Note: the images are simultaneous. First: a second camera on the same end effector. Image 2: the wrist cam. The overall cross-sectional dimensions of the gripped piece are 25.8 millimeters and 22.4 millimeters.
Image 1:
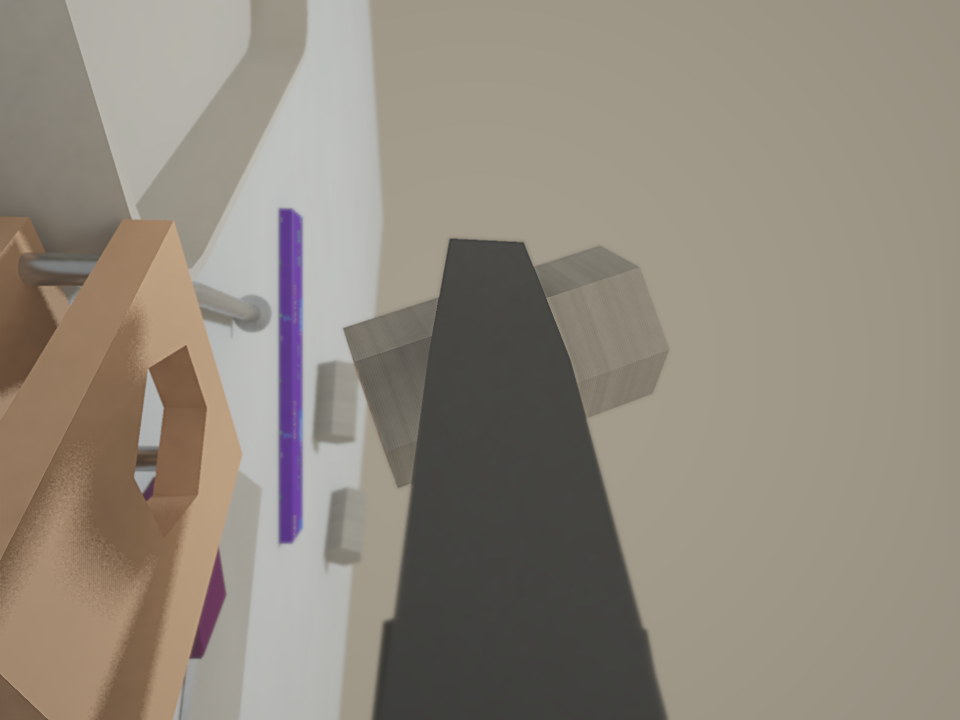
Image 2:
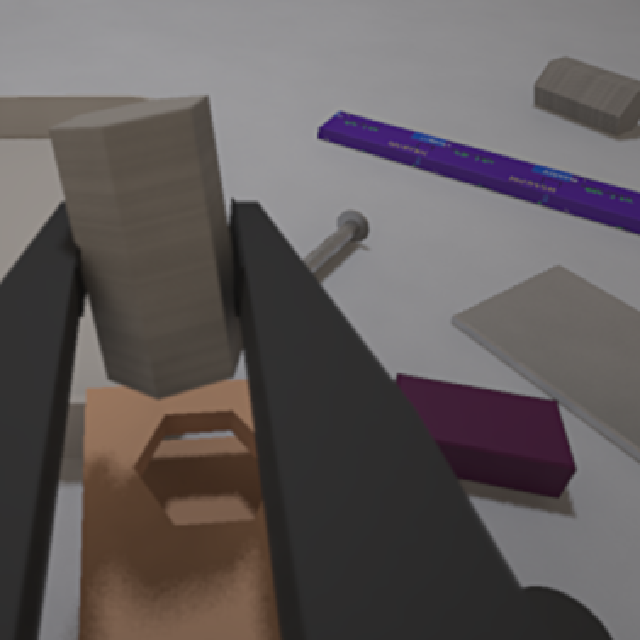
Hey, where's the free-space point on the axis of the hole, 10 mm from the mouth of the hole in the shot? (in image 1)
(242, 438)
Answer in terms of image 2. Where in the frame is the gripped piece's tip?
(178, 359)
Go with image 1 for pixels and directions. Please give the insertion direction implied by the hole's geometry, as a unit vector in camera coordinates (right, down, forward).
[-1.00, -0.01, -0.07]
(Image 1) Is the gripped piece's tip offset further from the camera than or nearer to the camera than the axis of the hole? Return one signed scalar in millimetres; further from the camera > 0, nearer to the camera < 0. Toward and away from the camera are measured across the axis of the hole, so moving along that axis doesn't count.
-3.9
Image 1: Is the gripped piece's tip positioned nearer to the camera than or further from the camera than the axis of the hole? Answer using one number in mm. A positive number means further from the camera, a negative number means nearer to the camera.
-3.9
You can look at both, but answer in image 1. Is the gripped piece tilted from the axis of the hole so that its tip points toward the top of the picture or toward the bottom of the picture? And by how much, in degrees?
20° down
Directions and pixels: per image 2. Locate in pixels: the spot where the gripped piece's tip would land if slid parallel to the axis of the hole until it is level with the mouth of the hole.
(176, 460)
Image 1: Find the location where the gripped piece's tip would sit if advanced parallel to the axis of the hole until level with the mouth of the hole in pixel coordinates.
(167, 406)
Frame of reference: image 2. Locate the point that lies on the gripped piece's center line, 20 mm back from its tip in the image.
(157, 253)
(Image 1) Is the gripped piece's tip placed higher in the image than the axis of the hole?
yes
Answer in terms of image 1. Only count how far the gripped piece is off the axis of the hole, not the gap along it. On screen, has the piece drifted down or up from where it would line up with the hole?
Up
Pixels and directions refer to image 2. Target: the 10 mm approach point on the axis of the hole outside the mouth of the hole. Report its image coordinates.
(208, 432)
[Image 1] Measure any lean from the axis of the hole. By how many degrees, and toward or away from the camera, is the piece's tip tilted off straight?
6 degrees, toward the camera.
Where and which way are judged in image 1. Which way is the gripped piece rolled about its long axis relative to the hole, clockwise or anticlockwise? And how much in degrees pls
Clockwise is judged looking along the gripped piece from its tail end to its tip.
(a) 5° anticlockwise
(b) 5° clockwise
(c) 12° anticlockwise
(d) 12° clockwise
c
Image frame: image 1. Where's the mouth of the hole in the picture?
(175, 437)
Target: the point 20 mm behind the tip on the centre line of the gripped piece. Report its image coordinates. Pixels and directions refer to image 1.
(492, 365)
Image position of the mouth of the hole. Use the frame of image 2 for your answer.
(206, 462)
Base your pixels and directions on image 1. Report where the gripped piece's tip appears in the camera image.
(369, 408)
